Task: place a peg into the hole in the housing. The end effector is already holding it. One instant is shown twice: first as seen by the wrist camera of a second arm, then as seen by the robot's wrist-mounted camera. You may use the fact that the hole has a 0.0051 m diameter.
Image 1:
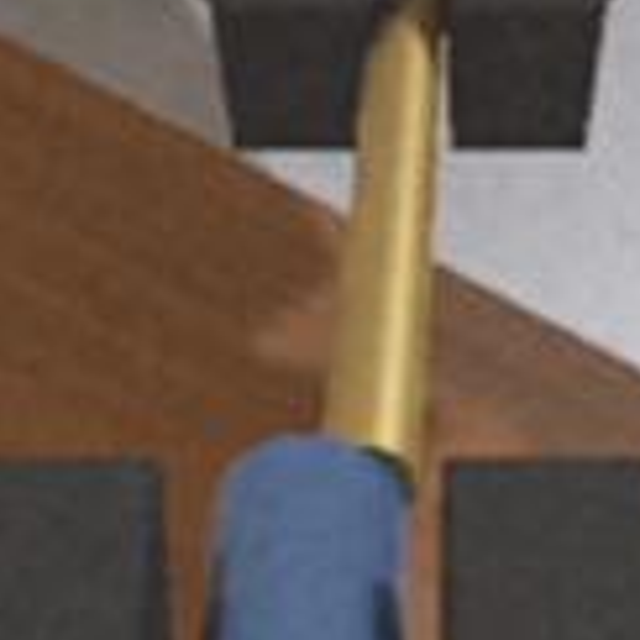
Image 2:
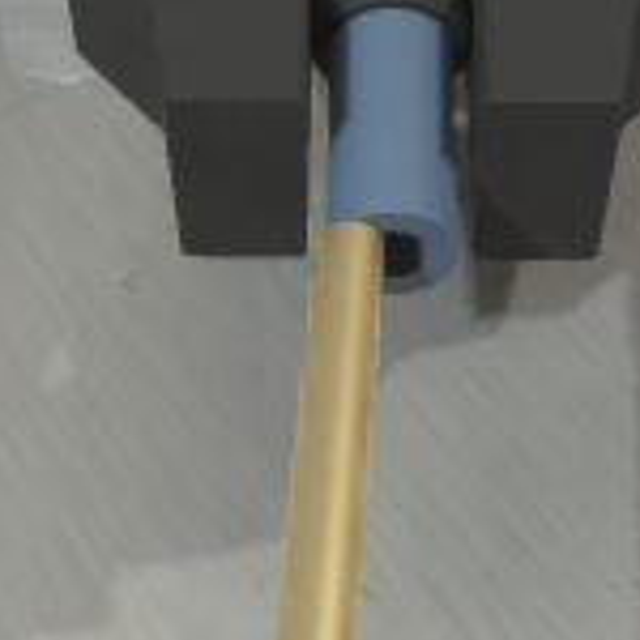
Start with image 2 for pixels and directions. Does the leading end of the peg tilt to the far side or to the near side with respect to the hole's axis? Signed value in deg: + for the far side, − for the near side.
3
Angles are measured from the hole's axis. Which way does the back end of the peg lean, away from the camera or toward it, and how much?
Toward the camera, 3 degrees.
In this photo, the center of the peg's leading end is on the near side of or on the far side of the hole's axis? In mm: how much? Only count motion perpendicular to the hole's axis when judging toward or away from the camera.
1.5 mm to the near side
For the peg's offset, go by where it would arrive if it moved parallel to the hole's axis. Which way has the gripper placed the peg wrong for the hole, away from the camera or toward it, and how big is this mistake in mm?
Toward the camera, 1.5 mm.
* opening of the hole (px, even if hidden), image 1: (307, 514)
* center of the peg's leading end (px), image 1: (368, 484)
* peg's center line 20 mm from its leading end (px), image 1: (388, 243)
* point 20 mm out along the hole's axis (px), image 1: (316, 286)
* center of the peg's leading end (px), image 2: (349, 245)
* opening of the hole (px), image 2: (391, 254)
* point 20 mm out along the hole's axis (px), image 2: (392, 514)
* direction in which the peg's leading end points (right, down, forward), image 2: [0.08, -0.80, 0.60]
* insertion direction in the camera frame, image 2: [0.02, -0.83, 0.56]
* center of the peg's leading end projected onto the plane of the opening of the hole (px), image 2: (349, 241)
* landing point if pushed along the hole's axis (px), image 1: (368, 489)
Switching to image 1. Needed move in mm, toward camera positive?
-1.5 mm
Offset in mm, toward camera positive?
1.5 mm
